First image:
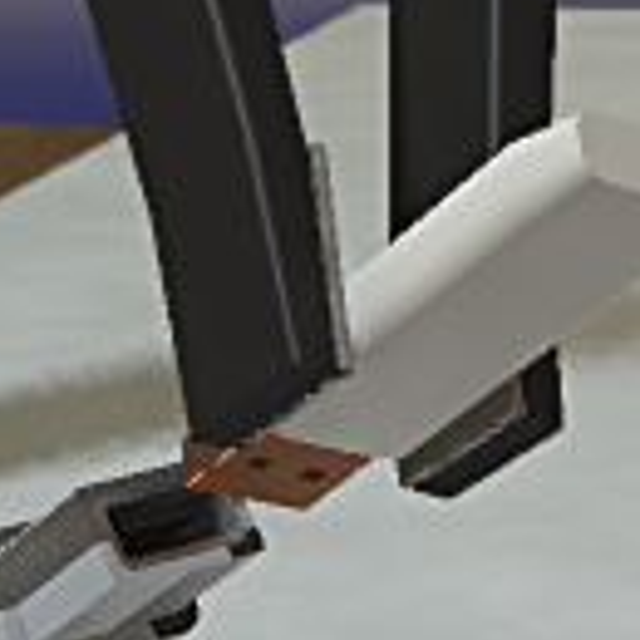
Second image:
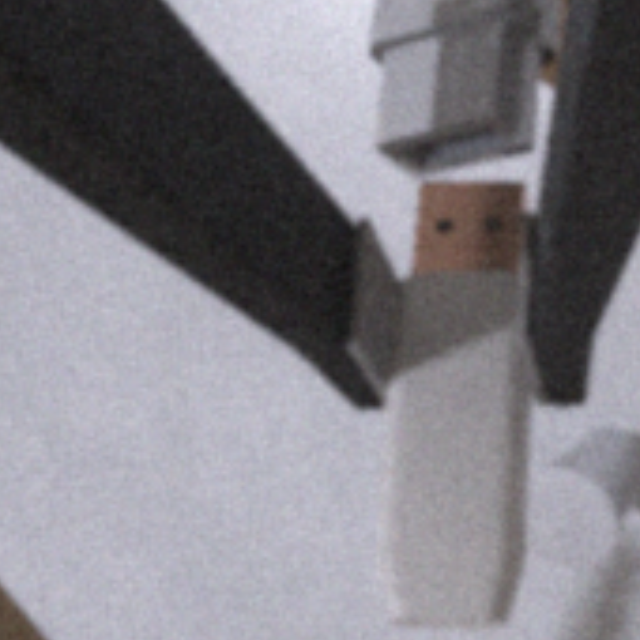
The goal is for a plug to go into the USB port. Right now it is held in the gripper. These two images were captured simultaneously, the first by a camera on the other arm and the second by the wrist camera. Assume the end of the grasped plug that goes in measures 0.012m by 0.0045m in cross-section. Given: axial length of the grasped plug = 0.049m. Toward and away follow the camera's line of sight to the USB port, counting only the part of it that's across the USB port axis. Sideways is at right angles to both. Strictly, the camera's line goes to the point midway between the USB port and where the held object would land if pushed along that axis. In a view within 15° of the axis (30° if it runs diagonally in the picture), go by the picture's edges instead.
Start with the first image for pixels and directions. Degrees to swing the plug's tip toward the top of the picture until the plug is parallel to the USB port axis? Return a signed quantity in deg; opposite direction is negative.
1
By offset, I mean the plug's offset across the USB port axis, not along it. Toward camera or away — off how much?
3 mm away from the camera.
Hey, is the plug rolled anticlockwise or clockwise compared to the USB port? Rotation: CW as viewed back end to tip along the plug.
clockwise
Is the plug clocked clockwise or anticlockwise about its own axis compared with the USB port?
clockwise
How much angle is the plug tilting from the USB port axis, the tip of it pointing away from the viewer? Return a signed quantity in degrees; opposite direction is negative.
-1
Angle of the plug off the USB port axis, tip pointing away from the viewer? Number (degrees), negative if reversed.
-1
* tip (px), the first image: [242, 476]
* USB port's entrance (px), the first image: [171, 519]
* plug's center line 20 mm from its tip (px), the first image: [390, 360]
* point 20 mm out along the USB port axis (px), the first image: [312, 412]
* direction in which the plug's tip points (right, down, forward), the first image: [-0.44, 0.39, 0.81]
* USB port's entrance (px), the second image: [453, 148]
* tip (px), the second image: [474, 189]
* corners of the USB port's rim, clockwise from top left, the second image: [396, 149], [489, 126], [511, 146], [420, 168]
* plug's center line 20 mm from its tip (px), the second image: [462, 354]
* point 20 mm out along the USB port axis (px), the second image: [441, 307]
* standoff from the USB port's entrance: 6 mm
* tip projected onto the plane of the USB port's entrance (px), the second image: [478, 141]
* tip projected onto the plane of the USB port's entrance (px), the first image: [200, 508]
